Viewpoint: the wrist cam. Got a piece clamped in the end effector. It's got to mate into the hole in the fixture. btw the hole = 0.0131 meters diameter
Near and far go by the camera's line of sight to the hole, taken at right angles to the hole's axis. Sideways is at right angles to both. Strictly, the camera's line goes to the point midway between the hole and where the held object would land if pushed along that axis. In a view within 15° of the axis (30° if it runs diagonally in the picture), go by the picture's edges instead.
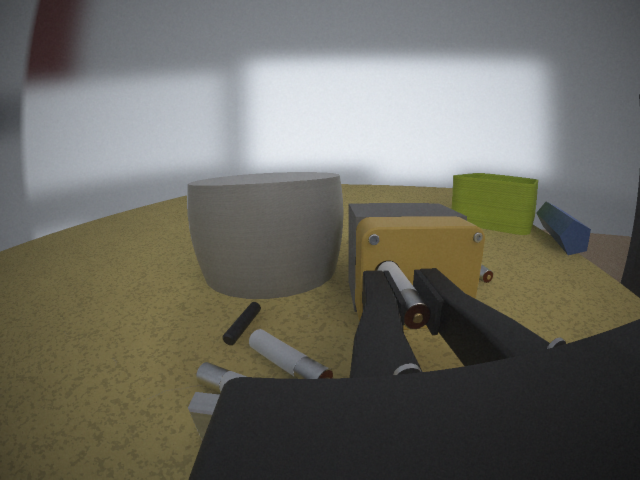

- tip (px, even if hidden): (387, 271)
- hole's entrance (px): (387, 273)
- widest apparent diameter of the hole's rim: 27 px
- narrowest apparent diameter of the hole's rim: 24 px
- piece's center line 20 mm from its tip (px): (399, 288)
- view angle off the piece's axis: 25.4°
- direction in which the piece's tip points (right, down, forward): [-0.03, -0.25, 0.97]
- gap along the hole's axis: 2 mm
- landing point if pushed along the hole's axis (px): (387, 270)
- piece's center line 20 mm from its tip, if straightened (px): (397, 289)

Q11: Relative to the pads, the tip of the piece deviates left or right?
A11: left

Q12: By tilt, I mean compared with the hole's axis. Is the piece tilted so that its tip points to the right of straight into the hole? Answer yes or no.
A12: no

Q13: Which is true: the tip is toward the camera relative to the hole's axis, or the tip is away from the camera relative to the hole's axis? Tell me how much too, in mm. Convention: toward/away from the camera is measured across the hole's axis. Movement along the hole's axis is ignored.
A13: 1 mm toward

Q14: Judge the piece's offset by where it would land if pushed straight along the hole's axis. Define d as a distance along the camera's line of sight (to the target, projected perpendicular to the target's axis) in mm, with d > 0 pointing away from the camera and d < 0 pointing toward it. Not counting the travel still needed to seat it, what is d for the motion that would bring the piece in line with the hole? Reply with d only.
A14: 1
